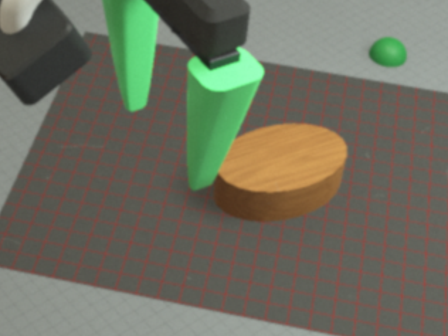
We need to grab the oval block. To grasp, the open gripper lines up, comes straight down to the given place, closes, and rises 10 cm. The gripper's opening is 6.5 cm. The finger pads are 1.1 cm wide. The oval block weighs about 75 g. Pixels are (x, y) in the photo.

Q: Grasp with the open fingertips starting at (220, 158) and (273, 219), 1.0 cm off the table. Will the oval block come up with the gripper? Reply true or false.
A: true
